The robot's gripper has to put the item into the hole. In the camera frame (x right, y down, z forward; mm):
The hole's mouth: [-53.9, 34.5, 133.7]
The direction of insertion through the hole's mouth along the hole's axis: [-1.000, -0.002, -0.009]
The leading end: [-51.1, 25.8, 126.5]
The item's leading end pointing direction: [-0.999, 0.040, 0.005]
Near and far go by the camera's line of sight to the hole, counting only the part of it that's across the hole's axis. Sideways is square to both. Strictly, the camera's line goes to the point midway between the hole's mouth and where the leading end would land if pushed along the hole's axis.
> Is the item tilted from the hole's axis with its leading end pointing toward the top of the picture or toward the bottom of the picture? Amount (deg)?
down, 2°

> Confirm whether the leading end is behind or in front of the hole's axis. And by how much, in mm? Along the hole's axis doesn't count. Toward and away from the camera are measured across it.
in front, 9.0 mm

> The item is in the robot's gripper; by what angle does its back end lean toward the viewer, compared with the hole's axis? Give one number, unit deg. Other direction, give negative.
1

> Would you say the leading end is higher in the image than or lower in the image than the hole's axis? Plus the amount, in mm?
higher, 6.8 mm
